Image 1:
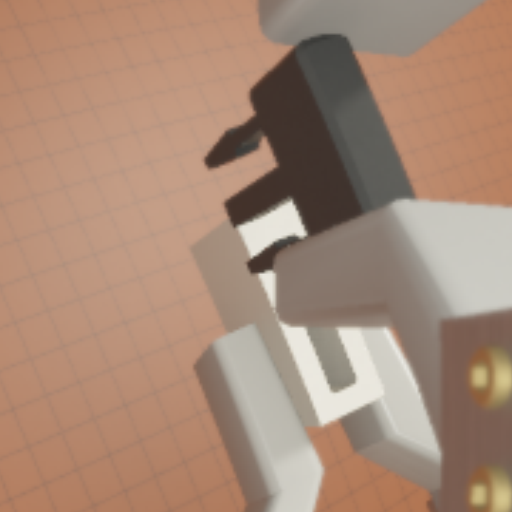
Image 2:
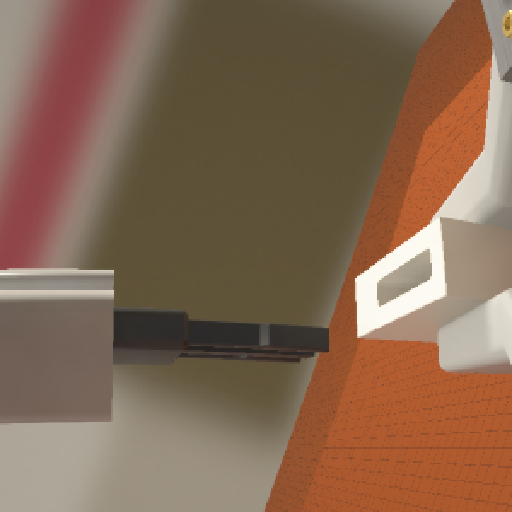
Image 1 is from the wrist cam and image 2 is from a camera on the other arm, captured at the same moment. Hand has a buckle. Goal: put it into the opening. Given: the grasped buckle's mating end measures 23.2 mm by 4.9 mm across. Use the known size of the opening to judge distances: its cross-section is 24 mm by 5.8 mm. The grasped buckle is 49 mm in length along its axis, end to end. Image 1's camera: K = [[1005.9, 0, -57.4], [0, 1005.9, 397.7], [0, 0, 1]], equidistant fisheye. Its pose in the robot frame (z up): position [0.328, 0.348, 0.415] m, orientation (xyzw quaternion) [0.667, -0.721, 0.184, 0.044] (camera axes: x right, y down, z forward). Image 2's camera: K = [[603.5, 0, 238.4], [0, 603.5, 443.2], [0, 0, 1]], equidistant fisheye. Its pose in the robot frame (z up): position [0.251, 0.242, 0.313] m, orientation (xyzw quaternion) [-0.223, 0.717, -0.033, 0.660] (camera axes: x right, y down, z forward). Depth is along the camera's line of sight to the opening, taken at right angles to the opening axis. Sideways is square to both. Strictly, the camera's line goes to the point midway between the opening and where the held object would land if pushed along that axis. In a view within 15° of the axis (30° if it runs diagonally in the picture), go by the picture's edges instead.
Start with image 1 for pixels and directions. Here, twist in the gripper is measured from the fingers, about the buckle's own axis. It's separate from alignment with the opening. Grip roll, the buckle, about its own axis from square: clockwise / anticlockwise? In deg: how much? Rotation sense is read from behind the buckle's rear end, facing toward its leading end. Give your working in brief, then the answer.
Across its leading end, its midline runs from (215, 153) to (263, 270)
Square in the fingers, that would run from (236, 150) to (242, 273)
So it's rolled about 21° anticlockwise
Final answer: Anticlockwise, 21 degrees
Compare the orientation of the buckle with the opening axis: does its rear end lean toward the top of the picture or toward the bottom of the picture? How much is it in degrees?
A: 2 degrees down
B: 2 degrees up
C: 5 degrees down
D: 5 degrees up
A
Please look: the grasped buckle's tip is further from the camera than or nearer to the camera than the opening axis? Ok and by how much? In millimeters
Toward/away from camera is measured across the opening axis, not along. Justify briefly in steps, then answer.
Image 1: leading end at (239, 211), opening at (320, 326)
Image 2: leading end at (312, 346), opening at (401, 279)
Let g be the gap along the axis, d the offset away from image 1's camera, and s the offset downward in image 1
s ≈ -23.7 mm
In image 1 it looks -7.2 mm out along the axis: 0.39 g + 0.91 d + 0.16 s = -7.2
In image 2 it looks 18.2 mm out along the axis: 0.9 g + 0.15 d - 0.4 s = 18.2
Solving: g = 11.1 mm, d = -8.5 mm
Final answer: Nearer, 8.5 mm
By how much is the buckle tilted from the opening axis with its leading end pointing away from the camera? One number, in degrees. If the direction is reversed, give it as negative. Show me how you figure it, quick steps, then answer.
If it were straight, the buckle would be seen about 21° from end-on
It's seen about 22° from end-on
Its rear end leans 22 - 21 = 1° further from the camera, so its leading end points nearer to the camera
Final answer: -1
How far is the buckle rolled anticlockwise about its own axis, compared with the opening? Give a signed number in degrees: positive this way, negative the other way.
-1
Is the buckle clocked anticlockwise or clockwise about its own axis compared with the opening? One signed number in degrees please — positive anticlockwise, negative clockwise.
-1
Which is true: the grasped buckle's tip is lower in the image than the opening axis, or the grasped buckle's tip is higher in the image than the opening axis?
Higher
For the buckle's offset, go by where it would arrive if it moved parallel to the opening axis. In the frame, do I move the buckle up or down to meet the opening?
down
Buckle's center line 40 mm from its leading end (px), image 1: (336, 152)
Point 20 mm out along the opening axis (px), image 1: (365, 313)
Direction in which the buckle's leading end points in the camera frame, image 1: [-0.03, 0.01, 1.00]
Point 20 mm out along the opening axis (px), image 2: (301, 271)
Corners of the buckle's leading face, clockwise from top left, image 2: (297, 342), (329, 327), (329, 351), (297, 363)
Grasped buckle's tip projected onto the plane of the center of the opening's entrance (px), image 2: (359, 348)
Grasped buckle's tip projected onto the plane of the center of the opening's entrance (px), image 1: (221, 224)
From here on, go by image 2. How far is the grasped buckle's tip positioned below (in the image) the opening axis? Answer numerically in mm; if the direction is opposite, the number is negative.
14.8
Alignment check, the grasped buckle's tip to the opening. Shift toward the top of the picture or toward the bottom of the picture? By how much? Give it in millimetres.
Up, 14.8 mm
